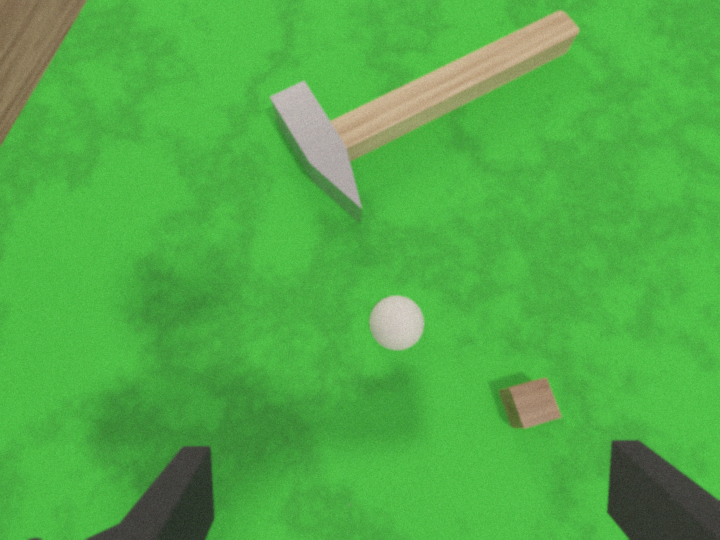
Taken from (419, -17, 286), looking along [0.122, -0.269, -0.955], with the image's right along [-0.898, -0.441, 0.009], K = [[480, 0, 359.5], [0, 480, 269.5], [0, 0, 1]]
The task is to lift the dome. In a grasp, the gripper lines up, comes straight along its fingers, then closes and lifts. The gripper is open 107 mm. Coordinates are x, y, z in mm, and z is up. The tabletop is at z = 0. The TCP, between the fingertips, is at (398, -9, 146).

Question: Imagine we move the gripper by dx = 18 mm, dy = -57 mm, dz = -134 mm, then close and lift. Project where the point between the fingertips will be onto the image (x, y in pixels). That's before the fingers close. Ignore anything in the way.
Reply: (398, 339)

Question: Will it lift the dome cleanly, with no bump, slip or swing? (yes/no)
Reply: no
